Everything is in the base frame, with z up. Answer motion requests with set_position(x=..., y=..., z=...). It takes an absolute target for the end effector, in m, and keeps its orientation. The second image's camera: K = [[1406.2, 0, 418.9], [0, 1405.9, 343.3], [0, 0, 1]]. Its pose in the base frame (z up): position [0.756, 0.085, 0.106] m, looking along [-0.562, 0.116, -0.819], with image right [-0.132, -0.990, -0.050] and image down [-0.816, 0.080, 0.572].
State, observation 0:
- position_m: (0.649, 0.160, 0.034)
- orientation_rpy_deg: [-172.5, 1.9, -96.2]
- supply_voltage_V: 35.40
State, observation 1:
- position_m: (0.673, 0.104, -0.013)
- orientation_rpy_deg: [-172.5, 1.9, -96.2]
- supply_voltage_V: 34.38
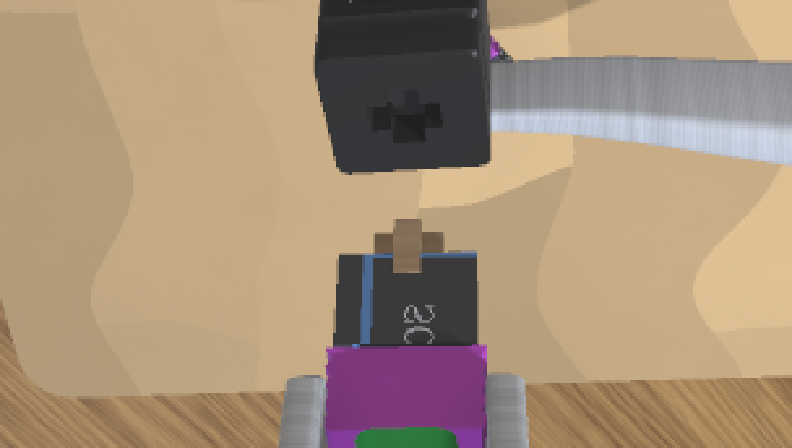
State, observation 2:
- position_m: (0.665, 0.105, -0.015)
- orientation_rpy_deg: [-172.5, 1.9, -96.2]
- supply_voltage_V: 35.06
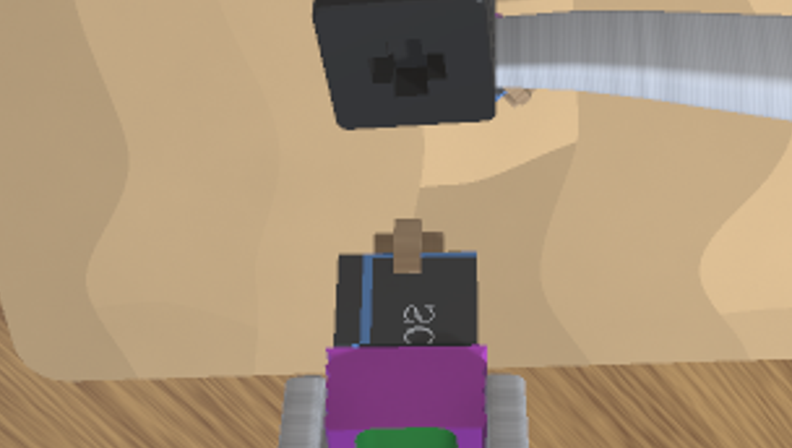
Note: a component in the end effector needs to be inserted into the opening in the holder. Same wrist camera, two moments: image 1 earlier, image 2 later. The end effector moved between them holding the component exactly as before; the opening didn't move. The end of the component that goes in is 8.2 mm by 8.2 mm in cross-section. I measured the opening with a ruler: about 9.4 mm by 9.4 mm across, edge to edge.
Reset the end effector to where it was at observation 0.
set_position(x=0.649, y=0.160, z=0.034)
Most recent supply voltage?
35.06 V
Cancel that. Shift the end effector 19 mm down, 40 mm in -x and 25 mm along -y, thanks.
set_position(x=0.625, y=0.080, z=-0.034)
